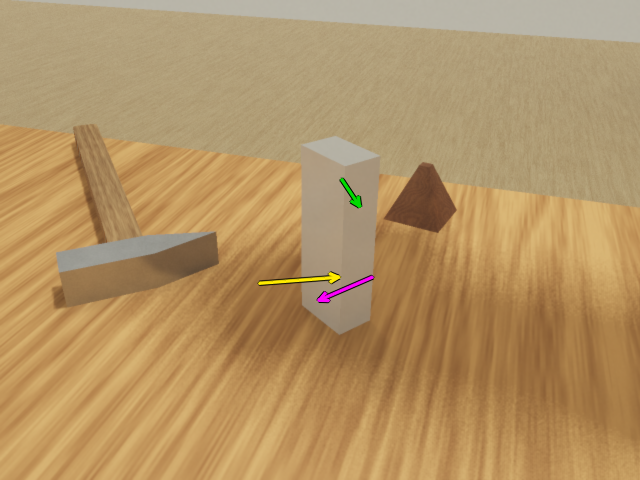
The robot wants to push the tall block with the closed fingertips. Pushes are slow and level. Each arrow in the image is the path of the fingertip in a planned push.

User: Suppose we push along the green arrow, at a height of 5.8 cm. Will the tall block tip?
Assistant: Yes.
